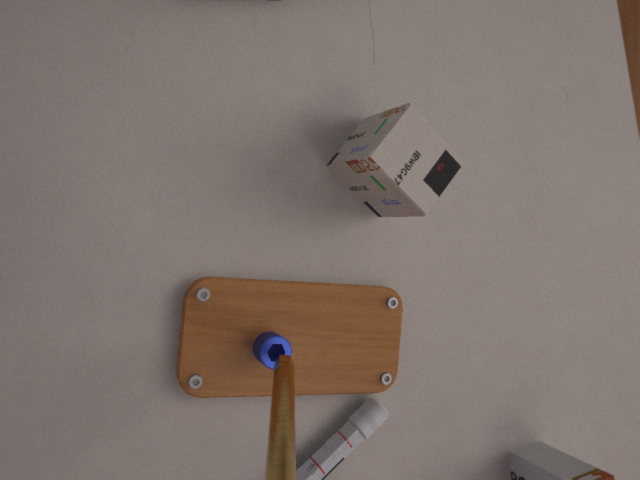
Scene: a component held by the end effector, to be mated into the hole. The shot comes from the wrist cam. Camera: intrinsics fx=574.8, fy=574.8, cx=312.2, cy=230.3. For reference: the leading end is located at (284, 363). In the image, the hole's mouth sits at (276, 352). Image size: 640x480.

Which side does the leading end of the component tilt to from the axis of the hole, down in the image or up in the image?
up
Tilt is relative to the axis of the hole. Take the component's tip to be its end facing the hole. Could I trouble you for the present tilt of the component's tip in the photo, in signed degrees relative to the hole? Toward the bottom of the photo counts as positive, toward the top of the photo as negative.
-6°
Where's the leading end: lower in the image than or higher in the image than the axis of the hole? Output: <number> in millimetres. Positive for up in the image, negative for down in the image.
-1.4
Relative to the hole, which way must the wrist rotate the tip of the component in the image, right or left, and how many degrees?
Left, 21 degrees
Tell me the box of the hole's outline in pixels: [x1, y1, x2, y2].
[267, 344, 285, 361]
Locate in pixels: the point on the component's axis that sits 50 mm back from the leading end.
(281, 442)
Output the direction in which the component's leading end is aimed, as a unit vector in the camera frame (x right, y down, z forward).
[-0.04, -0.12, 0.99]
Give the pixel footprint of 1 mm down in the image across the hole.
3.1
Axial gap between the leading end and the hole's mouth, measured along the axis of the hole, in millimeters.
8.0 mm
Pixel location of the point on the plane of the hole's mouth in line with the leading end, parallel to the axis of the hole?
(275, 357)
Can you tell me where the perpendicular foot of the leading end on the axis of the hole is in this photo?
(285, 358)
